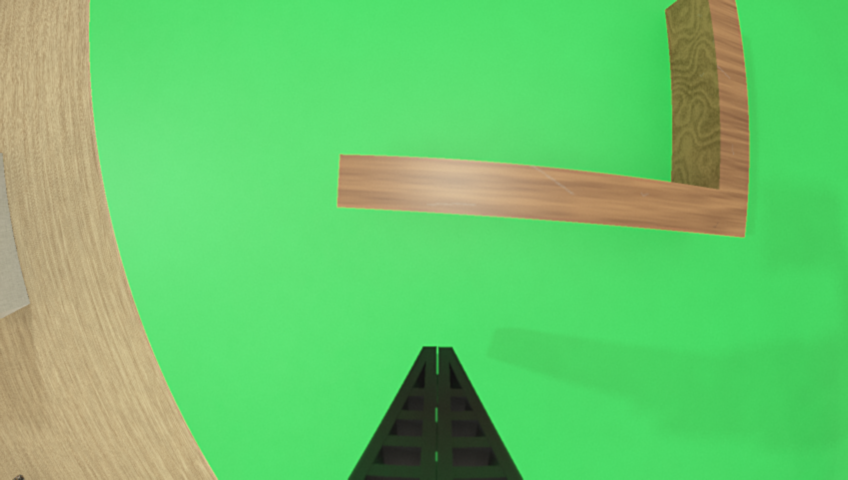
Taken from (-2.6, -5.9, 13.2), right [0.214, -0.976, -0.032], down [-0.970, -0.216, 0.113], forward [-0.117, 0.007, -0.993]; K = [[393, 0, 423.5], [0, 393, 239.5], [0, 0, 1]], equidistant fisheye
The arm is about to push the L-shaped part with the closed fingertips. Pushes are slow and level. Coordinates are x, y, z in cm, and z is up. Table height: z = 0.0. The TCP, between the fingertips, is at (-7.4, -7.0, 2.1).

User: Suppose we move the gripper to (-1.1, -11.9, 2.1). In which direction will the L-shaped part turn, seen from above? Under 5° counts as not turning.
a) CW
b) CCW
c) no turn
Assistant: c
